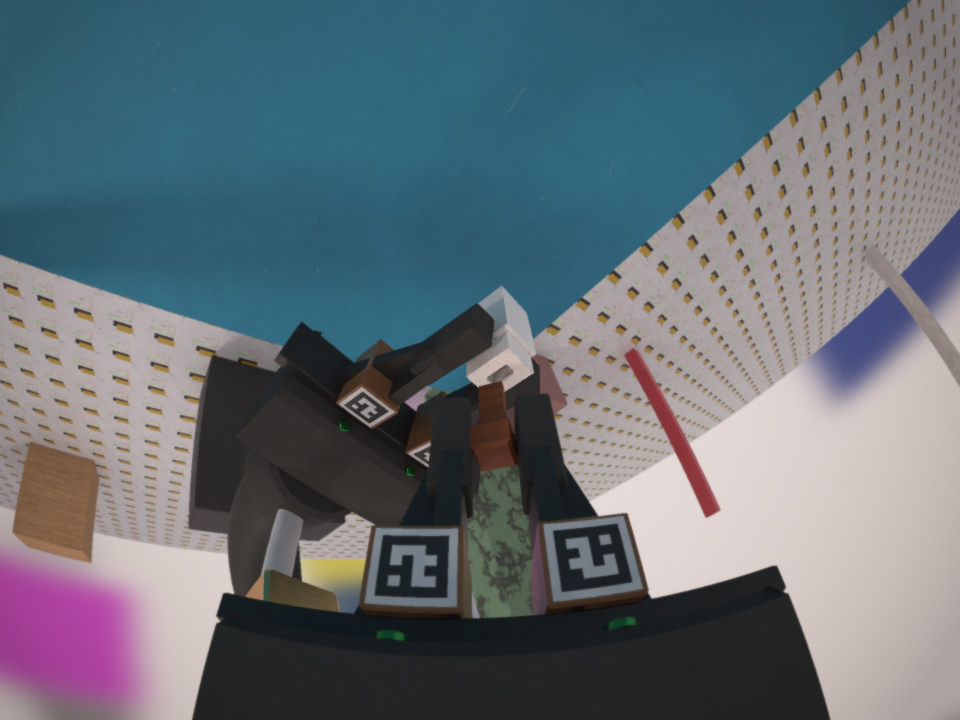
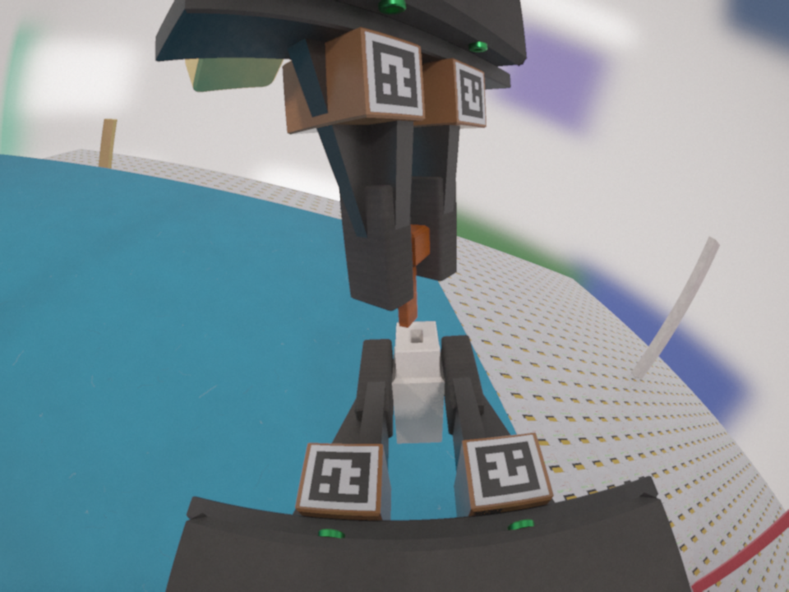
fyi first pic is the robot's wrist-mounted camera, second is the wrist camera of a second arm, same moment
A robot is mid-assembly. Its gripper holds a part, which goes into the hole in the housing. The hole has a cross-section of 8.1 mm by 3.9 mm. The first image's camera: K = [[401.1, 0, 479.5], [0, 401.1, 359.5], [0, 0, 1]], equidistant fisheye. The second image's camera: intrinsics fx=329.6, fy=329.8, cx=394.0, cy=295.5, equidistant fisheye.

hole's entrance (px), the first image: (500, 375)
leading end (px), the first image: (491, 387)
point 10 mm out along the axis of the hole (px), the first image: (502, 396)
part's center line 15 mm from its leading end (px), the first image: (493, 423)
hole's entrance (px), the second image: (416, 335)
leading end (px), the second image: (408, 321)
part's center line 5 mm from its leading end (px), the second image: (407, 305)
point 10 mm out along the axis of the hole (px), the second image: (415, 305)
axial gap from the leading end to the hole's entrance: 6.1 mm
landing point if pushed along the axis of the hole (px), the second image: (409, 339)
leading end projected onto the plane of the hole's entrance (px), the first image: (490, 374)
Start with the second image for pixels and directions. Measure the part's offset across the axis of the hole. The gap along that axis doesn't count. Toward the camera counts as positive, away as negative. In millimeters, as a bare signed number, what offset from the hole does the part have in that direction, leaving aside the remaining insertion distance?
2.1
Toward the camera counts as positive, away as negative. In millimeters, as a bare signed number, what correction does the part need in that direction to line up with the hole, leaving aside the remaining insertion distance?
-2.1
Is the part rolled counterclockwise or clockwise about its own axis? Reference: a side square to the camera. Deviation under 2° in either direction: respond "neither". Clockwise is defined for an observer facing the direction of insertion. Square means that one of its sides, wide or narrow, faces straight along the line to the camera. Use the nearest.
clockwise
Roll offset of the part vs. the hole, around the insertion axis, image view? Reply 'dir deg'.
cw 24
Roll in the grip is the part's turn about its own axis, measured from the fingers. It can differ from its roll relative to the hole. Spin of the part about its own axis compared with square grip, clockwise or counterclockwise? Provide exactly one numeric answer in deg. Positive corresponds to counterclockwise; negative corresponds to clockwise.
14
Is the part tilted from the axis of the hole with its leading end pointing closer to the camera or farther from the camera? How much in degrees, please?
0°
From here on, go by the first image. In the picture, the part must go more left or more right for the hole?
More right
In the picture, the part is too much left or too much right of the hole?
Too much left
